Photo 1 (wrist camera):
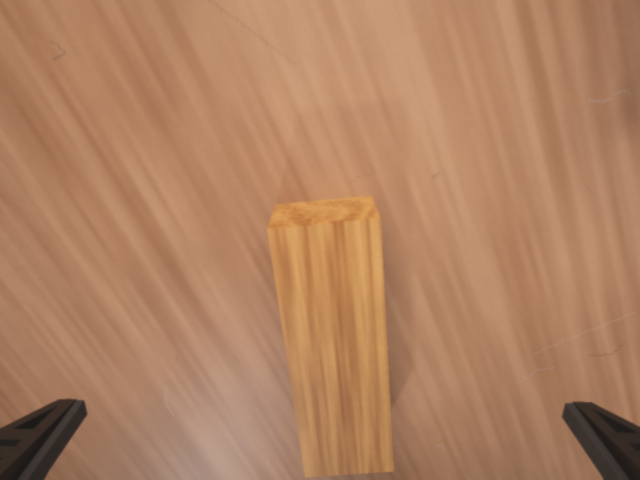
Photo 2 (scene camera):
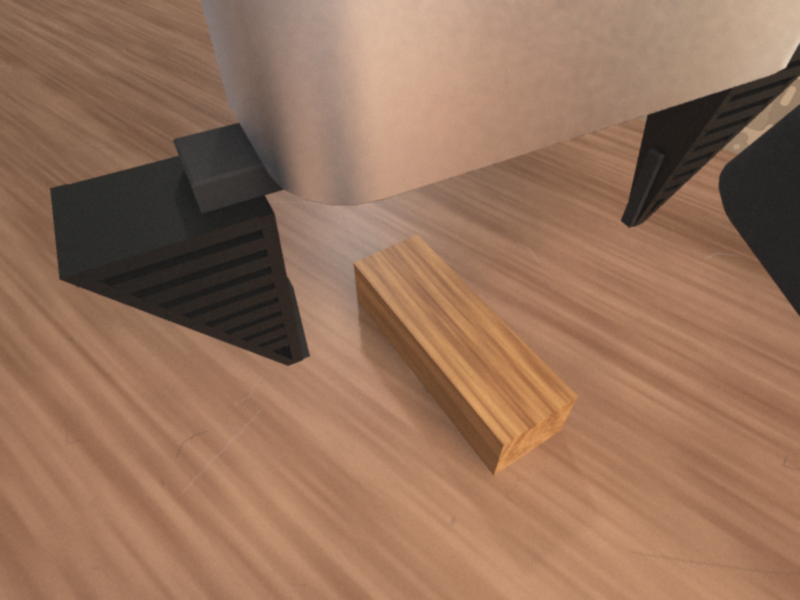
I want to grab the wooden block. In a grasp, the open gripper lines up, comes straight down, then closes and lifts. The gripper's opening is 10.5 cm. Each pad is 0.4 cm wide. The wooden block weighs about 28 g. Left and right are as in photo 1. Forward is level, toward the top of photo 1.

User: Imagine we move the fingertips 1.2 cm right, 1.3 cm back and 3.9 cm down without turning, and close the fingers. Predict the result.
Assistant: It's held firmly, and lifts cleanly.
